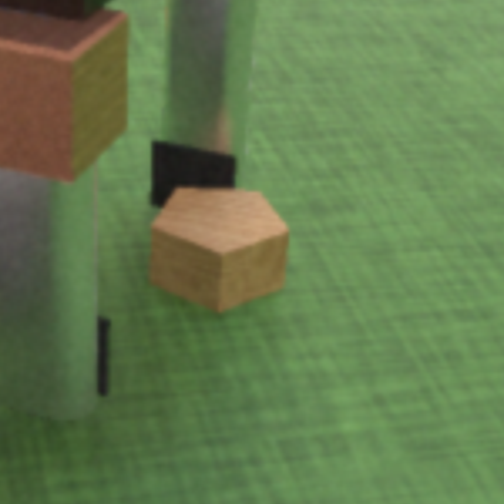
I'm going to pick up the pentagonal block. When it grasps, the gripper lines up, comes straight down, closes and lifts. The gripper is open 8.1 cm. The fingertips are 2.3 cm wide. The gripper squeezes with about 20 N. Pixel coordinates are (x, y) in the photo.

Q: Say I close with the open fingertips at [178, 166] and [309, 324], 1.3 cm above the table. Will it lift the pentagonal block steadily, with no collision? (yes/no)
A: yes
